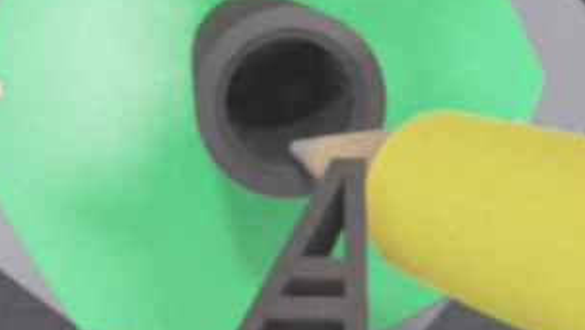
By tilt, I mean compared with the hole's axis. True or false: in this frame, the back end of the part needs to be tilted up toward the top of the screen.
False

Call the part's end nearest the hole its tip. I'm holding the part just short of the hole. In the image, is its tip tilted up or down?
Down

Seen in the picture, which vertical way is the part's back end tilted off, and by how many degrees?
Up, 2°

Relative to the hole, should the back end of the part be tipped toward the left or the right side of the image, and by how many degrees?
Toward the left side, 19 degrees

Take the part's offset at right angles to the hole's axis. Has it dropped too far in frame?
Yes

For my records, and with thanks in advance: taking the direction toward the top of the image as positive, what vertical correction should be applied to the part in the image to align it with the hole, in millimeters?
+5.9 mm

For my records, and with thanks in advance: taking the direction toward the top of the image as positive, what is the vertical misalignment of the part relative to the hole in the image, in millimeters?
-5.9 mm
